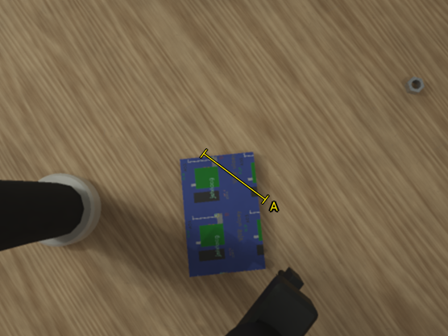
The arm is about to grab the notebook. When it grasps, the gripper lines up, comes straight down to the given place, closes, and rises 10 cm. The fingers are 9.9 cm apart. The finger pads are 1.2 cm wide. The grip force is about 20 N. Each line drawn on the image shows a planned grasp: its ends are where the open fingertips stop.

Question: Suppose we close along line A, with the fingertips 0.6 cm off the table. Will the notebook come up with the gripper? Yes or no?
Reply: No
